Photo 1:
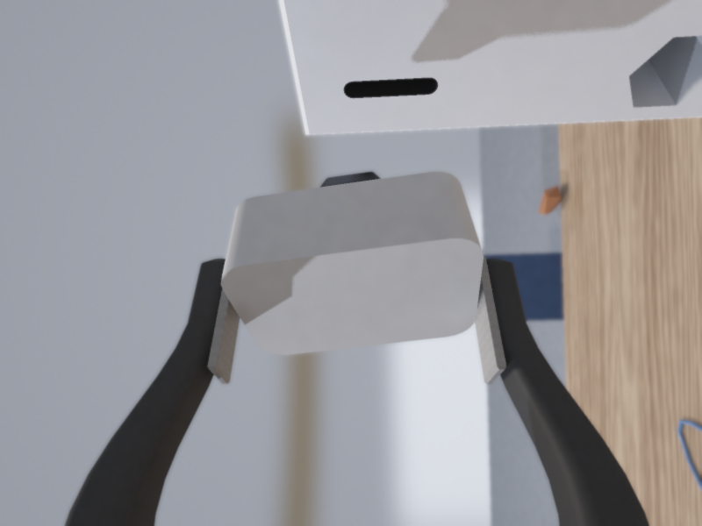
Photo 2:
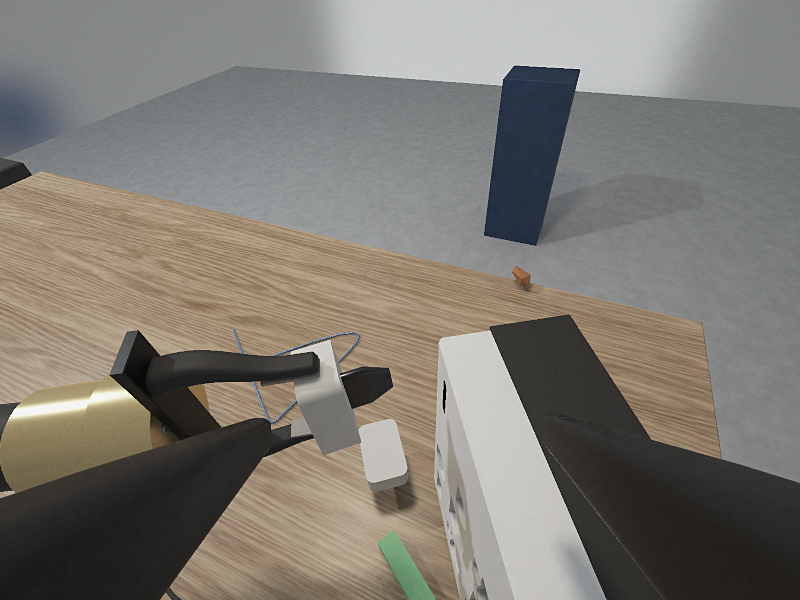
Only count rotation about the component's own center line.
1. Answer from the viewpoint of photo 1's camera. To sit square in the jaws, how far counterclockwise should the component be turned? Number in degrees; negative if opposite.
-7.9
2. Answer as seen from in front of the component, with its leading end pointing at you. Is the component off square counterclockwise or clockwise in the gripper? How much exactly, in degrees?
Clockwise, 7.9 degrees
